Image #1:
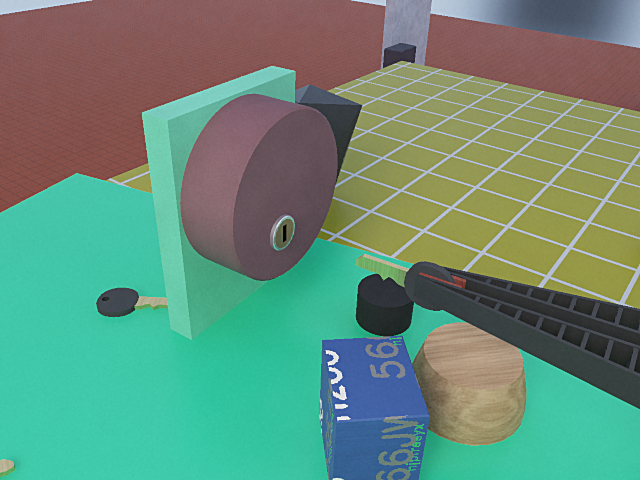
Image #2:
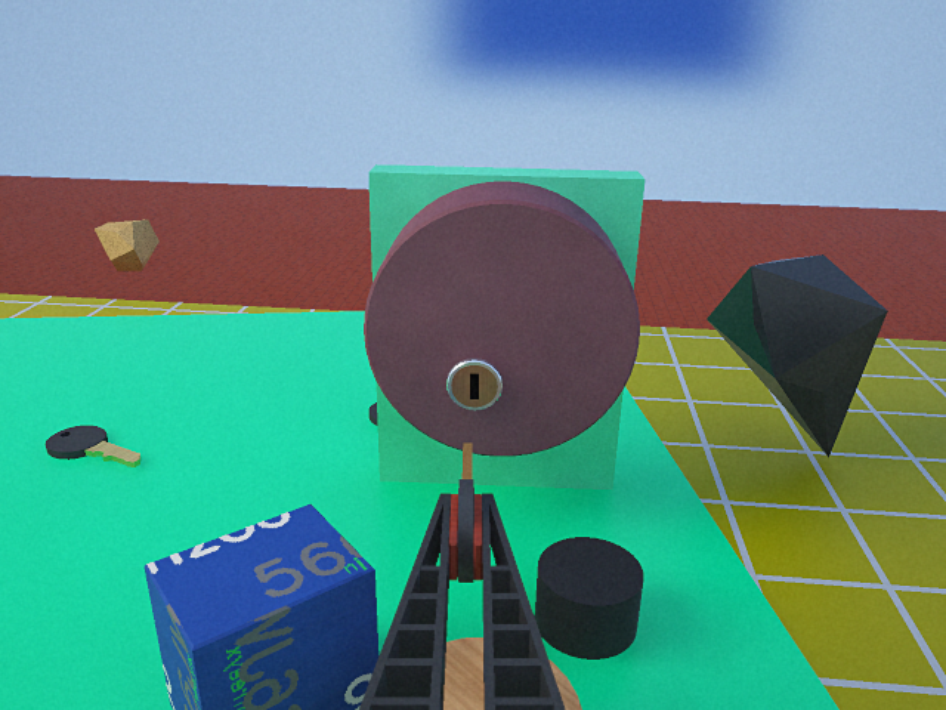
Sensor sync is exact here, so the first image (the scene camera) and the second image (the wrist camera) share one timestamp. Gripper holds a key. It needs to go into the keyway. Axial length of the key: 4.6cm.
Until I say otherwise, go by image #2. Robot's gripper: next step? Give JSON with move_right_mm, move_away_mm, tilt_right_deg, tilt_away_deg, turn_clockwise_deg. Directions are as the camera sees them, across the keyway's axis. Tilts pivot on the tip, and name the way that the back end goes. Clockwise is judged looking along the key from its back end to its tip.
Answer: {"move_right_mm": 0.0, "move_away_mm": 0.0, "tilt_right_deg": -2, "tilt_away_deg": 0, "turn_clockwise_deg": 1}
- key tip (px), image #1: (357, 261)
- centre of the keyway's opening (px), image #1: (284, 233)
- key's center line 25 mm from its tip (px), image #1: (408, 278)
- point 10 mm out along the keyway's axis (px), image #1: (301, 239)
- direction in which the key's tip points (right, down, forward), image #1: [-0.85, -0.29, 0.43]
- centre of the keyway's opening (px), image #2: (474, 386)
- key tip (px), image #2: (467, 451)
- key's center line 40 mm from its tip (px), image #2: (466, 544)
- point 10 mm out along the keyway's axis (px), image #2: (473, 400)
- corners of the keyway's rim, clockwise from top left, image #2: (470, 373), (479, 373), (478, 399), (469, 399)
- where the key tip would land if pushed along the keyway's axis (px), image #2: (474, 386)
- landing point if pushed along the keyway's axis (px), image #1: (284, 233)

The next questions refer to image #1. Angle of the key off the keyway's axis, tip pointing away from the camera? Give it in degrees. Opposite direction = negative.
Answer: -1.8

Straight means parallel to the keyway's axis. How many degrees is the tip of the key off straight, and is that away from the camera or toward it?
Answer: 1.8°, toward the camera

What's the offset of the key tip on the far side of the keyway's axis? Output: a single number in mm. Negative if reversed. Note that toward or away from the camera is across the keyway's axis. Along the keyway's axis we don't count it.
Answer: 0.0
